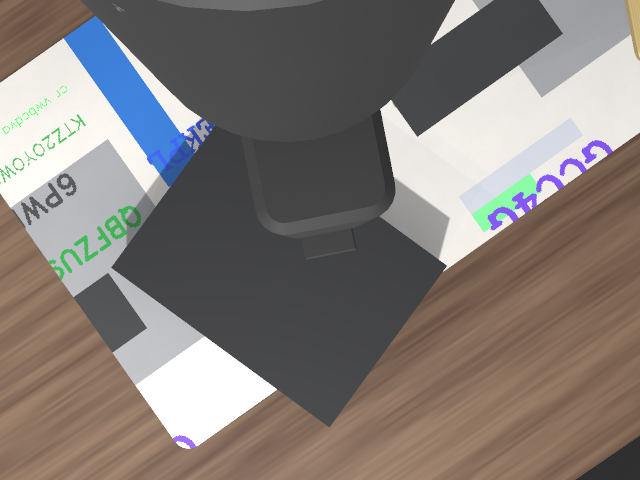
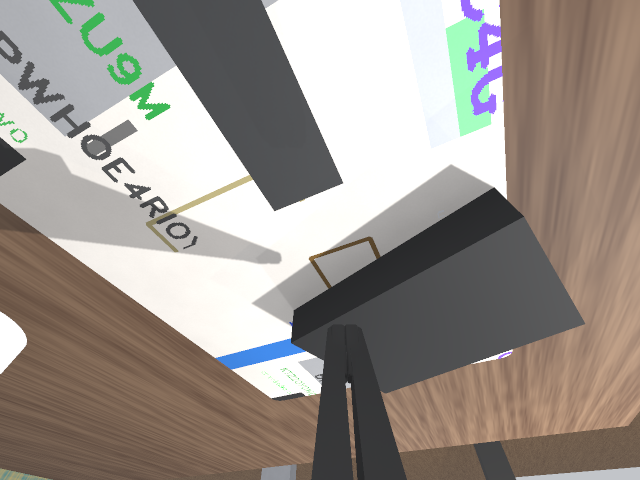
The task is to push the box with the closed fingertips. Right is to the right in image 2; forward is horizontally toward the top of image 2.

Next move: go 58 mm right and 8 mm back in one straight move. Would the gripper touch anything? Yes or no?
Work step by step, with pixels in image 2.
Path of the gripper's tip: (344, 329) to (463, 338)
Height above the table: 35 mm to 35 mm
Nothing is in the way.
Answer: No
